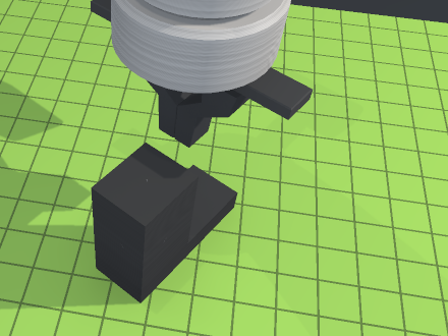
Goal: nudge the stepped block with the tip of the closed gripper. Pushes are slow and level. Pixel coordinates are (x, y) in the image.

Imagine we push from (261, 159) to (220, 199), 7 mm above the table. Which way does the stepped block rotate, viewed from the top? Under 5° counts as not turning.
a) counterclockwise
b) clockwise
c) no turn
c
